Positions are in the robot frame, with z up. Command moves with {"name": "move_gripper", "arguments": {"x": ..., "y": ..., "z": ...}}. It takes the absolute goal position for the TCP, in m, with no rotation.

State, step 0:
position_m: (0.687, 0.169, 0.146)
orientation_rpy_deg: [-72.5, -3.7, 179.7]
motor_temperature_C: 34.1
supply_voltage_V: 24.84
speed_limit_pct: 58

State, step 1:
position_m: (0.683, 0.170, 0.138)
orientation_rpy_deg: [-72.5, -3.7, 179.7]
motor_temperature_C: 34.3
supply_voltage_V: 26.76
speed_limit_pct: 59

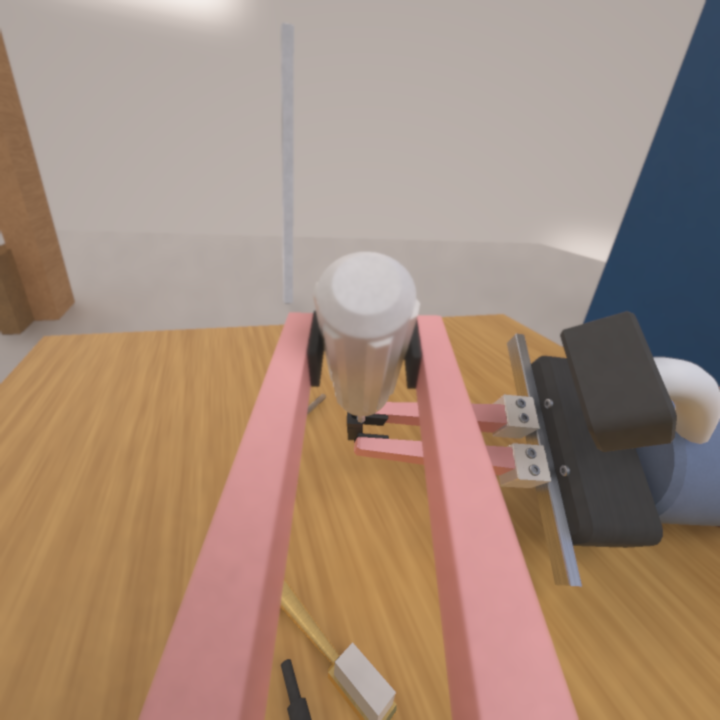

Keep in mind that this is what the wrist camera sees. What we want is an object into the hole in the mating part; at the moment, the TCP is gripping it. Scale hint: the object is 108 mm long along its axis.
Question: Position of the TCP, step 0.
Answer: (0.687, 0.169, 0.146)
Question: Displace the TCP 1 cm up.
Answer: {"name": "move_gripper", "arguments": {"x": 0.683, "y": 0.170, "z": 0.148}}
